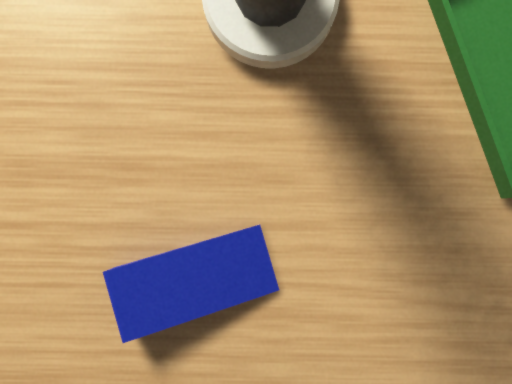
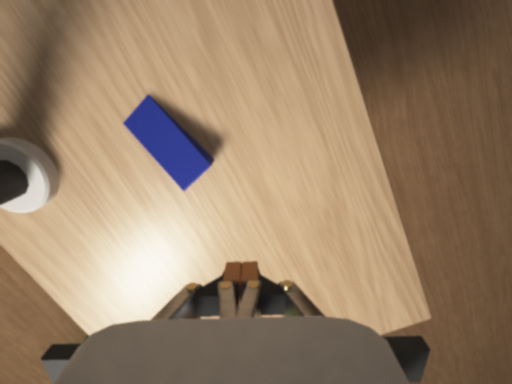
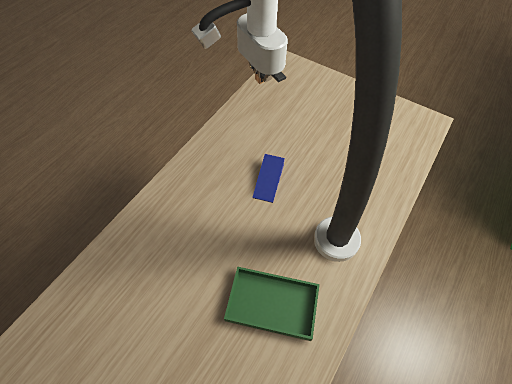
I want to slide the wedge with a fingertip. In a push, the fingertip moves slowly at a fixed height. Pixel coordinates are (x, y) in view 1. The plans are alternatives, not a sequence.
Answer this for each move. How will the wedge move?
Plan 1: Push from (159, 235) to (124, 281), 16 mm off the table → It slides, and turns counterclockwise by about 20° (seen from above).
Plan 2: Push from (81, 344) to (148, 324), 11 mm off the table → It slides, and turns counterclockwise by about 5° (seen from above).
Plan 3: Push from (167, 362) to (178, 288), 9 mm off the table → It slides along with almost no turn.
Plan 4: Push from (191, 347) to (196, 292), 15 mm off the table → It slides, and turns counterclockwise by about 30° (seen from above).
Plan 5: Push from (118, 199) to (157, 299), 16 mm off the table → It slides, and turns counterclockwise by about 35° (seen from above).
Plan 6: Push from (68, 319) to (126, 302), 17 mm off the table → It slides along with almost no turn.
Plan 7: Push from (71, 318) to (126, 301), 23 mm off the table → It slides along with almost no turn.
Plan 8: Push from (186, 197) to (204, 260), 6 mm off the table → It slides, and turns clockwise by about 25° (seen from above).
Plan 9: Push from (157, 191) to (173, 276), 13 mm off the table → It slides along with almost no turn.
